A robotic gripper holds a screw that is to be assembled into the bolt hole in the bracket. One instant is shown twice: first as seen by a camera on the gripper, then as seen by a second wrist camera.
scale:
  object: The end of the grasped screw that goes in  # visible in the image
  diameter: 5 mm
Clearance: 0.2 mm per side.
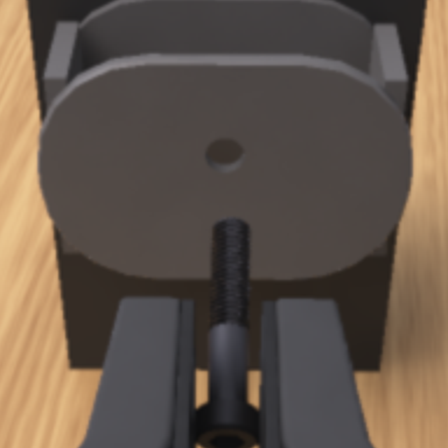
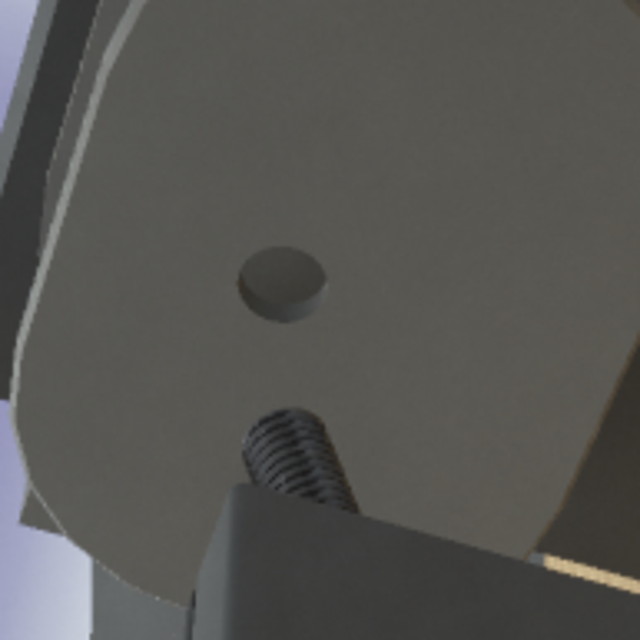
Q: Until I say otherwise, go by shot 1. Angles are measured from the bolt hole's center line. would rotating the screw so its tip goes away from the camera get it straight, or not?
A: yes
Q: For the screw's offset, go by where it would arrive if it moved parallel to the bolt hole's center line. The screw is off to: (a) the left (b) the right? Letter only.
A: b
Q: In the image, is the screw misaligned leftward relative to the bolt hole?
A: No
